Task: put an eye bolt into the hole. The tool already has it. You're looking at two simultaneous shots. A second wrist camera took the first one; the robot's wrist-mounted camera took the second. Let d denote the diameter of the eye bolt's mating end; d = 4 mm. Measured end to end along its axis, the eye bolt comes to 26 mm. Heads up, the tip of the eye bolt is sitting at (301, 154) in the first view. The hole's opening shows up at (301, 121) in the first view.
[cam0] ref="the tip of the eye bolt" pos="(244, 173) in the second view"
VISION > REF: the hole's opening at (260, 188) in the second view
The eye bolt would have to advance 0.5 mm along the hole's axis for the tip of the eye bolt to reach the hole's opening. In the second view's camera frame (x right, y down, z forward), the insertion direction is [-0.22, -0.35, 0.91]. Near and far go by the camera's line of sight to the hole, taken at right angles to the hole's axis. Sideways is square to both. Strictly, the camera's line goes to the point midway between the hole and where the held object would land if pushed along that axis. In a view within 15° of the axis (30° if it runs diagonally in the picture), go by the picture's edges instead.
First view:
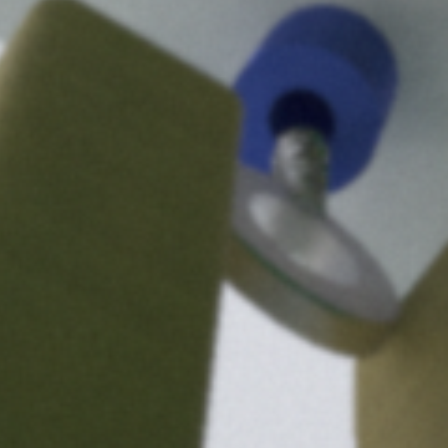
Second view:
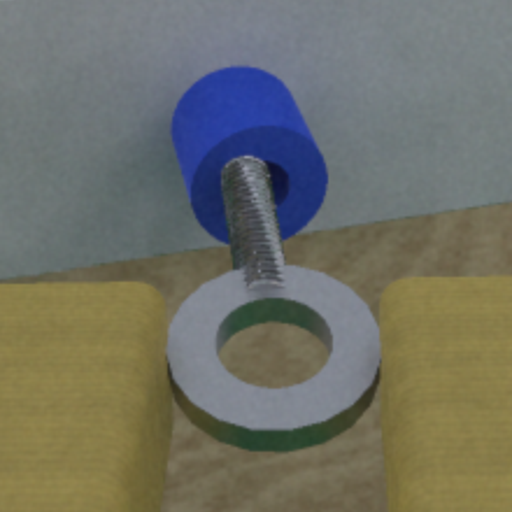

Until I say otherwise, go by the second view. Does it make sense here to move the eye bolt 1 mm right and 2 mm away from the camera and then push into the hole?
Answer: No. Tilt the eye bolt's back end 7 degrees right and 6 degrees towards the camera, pivoting on its tip. Then make that move, and slide it straight in.
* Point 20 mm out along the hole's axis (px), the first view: (238, 241)
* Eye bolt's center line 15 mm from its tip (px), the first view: (294, 230)
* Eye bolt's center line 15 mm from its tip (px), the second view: (267, 311)
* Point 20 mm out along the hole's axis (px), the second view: (321, 345)
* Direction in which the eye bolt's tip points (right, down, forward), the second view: [-0.13, -0.49, 0.86]
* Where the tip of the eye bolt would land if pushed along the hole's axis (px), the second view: (243, 170)
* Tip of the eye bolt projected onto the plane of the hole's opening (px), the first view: (302, 152)
